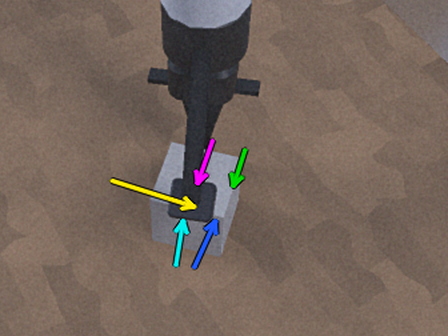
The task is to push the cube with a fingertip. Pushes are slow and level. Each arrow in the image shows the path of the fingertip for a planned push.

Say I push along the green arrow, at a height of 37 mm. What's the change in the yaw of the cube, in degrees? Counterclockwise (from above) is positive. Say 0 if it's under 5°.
-16
